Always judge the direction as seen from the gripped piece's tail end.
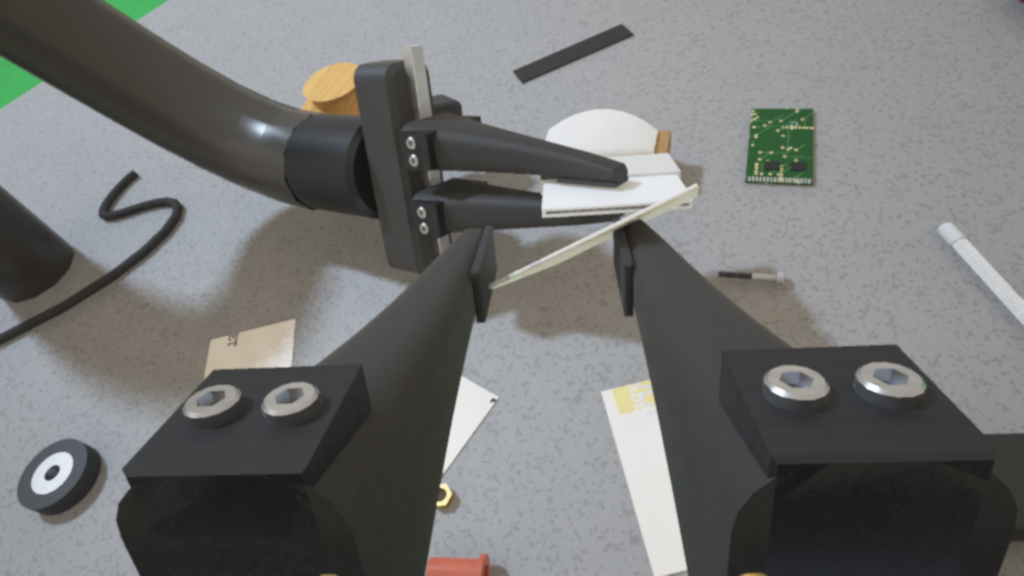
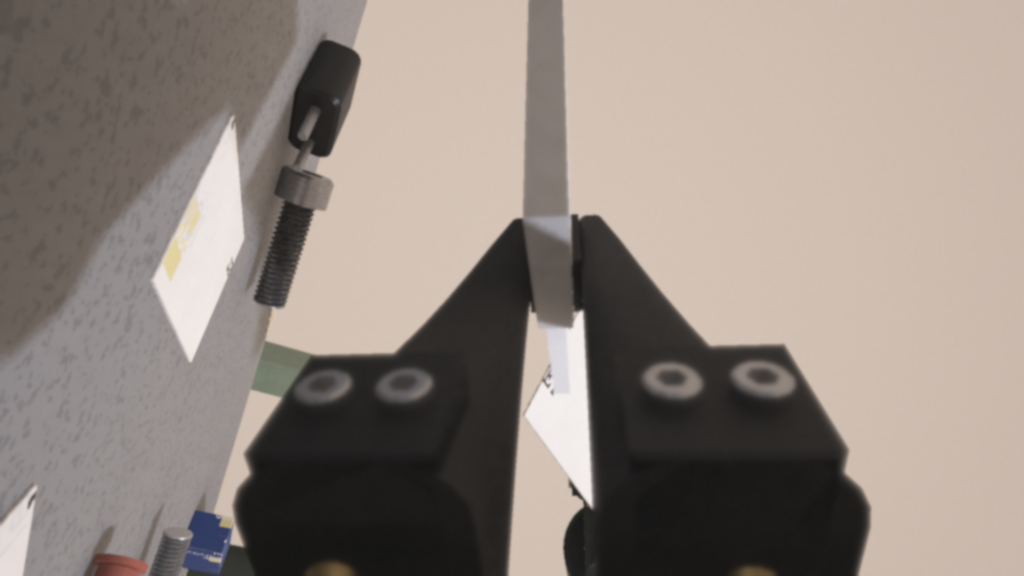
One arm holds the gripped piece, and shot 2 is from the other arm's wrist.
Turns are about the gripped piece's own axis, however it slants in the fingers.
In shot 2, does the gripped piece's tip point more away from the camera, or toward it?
Toward
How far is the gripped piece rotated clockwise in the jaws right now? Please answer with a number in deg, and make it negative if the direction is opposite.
-23
